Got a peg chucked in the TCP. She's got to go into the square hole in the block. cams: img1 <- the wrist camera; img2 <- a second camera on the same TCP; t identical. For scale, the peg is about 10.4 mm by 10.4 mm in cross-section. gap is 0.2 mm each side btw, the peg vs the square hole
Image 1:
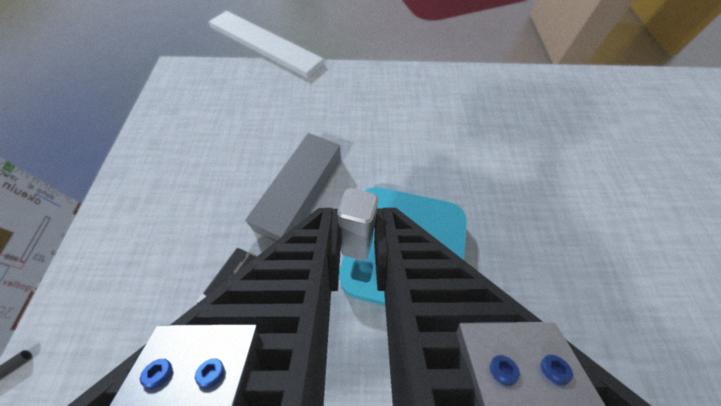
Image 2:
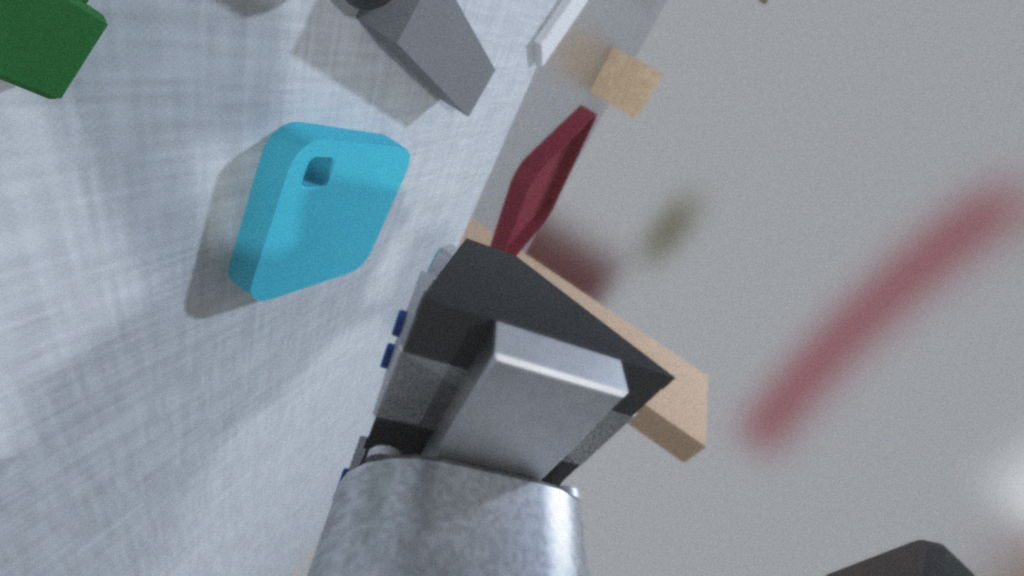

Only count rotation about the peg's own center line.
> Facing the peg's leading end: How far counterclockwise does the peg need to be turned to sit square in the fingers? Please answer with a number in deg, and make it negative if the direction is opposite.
-16.1
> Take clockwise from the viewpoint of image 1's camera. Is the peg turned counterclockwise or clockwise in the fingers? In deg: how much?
clockwise, 16.1 deg
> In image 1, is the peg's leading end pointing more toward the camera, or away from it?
away
